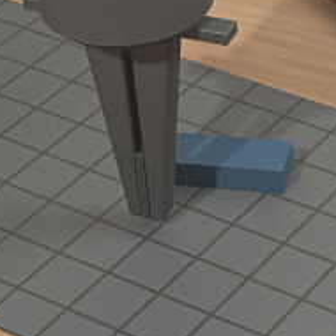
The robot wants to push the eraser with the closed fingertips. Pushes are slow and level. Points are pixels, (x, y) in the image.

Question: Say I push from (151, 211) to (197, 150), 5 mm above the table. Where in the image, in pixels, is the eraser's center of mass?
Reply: (225, 162)

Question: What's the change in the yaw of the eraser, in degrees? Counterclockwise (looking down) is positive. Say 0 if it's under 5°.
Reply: -41
